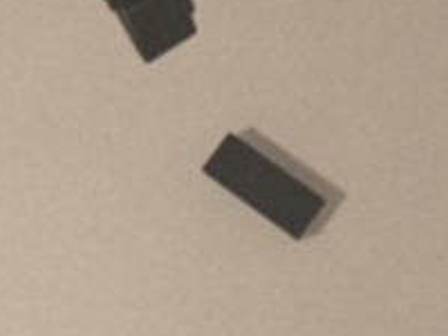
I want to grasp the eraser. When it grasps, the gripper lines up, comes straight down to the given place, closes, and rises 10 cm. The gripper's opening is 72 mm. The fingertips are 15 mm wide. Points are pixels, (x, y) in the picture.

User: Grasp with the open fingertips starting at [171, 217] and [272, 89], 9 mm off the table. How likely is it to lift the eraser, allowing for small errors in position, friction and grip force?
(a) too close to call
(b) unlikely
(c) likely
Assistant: a
